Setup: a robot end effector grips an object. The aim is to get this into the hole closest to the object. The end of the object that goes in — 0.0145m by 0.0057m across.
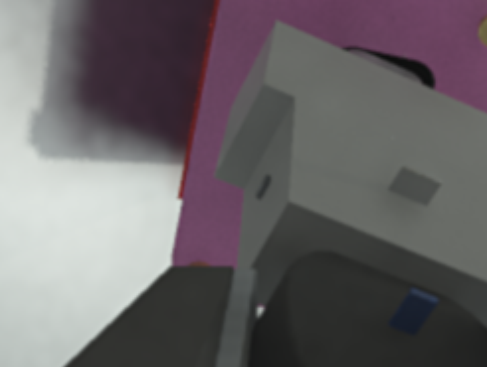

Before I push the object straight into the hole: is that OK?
Not yet. Turn the object 13 deg anticlockwise, as seen from its back end. Then guide it straight in.
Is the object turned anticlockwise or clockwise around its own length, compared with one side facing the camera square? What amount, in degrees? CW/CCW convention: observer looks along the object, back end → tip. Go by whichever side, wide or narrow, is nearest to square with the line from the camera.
27 deg clockwise
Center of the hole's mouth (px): [380, 77]
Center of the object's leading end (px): [379, 75]
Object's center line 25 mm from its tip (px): [378, 171]
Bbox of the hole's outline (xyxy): [327, 49, 432, 103]
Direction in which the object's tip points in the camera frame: [0.00, -0.46, 0.89]
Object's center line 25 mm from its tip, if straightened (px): [378, 170]
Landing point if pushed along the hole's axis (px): [379, 75]
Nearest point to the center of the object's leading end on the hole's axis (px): [380, 77]
